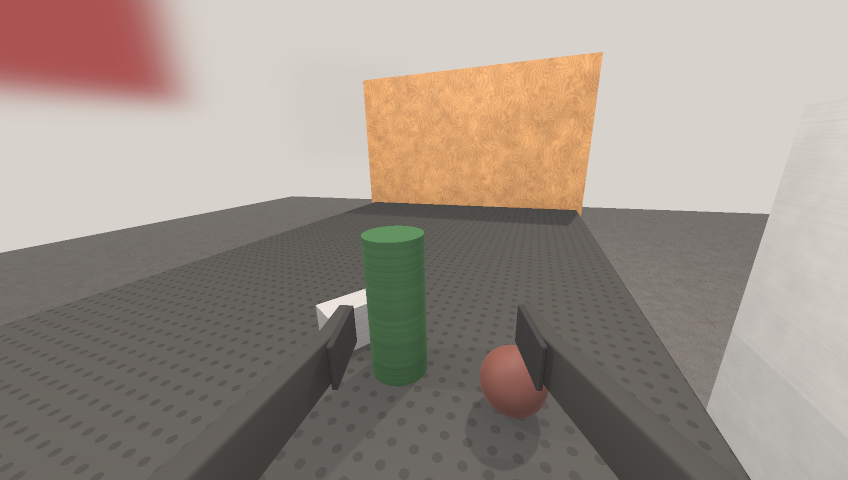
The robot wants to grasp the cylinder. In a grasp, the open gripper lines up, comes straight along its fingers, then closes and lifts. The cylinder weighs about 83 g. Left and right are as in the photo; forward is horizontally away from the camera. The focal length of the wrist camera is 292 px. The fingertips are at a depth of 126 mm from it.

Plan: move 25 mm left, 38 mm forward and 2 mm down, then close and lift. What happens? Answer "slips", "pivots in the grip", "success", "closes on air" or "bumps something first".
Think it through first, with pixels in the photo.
Open fingertips: (326, 289) and (450, 288)
Their height above the table: 63 mm
Way in: clear.
The fingers overlap it by 4 mm from their tips.
They meet a corner or a slope.
That's too steep for friction to hold.
Answer: slips
